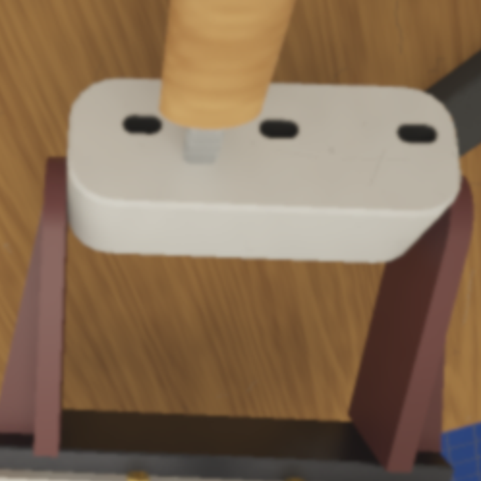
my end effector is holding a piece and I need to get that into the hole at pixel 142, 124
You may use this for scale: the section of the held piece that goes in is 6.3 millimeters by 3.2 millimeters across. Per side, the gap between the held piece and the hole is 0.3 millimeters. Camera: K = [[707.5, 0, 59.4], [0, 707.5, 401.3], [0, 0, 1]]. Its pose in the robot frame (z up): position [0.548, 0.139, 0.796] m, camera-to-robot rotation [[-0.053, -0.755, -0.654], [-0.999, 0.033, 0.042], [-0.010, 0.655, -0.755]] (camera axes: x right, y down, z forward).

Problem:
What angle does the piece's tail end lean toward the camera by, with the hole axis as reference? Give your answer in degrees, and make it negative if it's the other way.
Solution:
-1.4
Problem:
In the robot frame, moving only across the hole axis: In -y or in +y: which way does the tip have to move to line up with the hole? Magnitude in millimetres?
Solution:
+y, 9.7 mm
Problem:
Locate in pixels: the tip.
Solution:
[199, 156]
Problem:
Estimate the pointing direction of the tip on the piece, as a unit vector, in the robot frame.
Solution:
[-0.86, -0.01, -0.52]
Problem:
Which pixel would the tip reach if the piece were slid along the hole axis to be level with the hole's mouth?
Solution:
[199, 158]
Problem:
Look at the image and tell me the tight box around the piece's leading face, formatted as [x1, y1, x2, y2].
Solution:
[182, 149, 217, 164]
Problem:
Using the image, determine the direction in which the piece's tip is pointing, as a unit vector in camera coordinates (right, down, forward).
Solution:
[0.06, 0.31, 0.95]
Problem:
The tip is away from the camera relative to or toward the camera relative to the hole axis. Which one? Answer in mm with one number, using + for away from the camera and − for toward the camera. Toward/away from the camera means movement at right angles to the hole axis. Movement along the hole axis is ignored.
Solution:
-4.6
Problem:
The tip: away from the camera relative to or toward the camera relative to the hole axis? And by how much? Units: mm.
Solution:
Toward, 4.6 mm
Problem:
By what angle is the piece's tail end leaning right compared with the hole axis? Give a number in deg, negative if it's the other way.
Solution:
-2.9
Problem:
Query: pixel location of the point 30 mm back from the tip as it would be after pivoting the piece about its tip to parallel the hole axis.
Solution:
[239, 21]
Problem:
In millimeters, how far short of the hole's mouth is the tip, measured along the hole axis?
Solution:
0.3 mm
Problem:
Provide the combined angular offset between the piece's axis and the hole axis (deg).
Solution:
3.2 degrees
